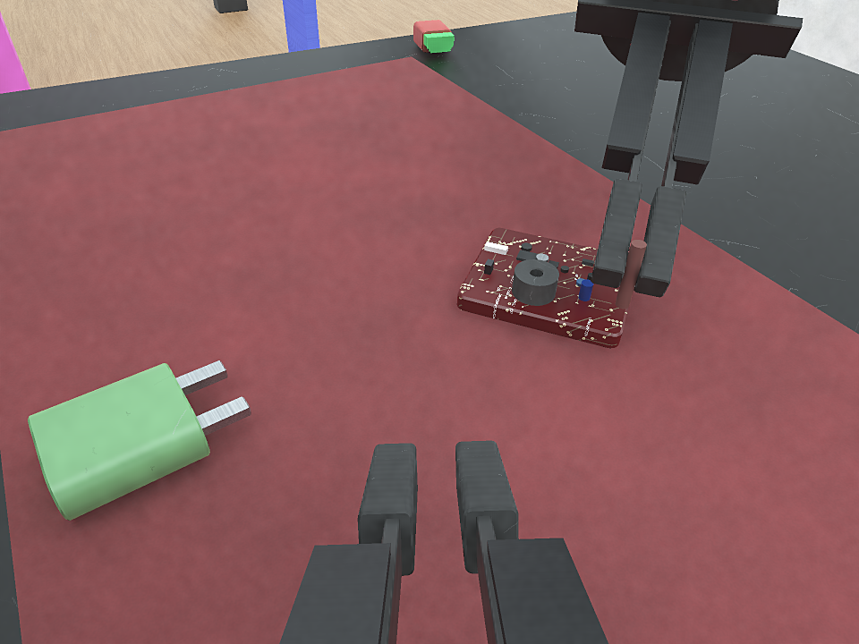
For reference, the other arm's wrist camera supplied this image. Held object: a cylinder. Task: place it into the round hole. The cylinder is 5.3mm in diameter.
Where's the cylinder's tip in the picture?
(622, 304)
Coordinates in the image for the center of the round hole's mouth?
(536, 272)
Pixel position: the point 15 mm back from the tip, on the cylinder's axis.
(630, 273)
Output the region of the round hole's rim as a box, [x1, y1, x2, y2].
[530, 268, 543, 276]
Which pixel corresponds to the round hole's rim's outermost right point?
(543, 273)
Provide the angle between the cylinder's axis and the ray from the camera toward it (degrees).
53
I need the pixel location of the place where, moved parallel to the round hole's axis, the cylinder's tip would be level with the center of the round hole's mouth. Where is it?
(616, 325)
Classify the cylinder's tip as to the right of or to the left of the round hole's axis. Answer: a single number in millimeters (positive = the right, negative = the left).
+35.9
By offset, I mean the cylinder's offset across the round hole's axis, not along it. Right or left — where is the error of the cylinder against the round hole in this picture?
Right
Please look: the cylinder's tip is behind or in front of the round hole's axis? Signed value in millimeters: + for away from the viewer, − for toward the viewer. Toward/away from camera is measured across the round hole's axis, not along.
-24.6
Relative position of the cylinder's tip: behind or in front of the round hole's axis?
In front
